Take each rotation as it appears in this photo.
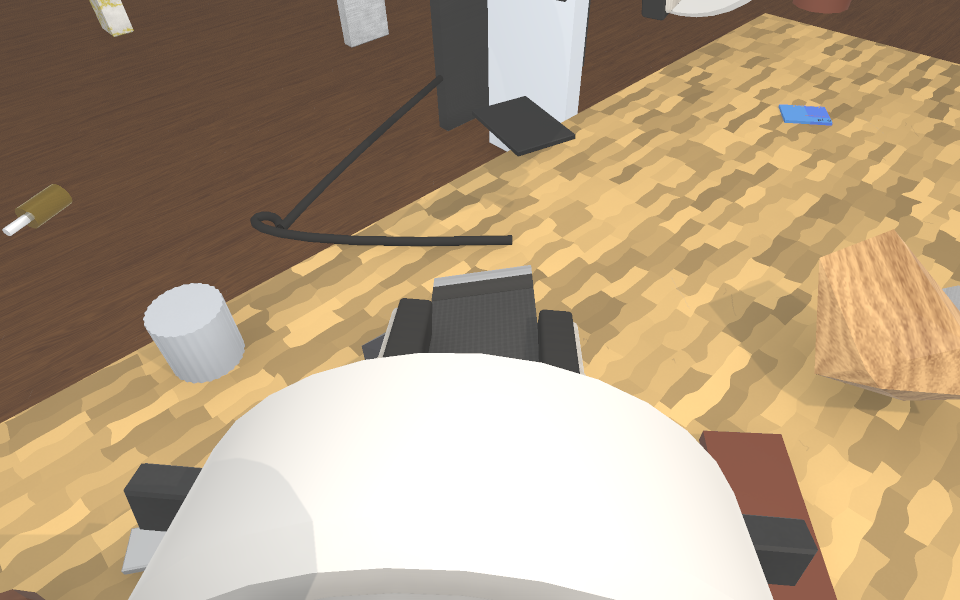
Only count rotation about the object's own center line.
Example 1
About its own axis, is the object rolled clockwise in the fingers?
no
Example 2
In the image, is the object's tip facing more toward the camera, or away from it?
away
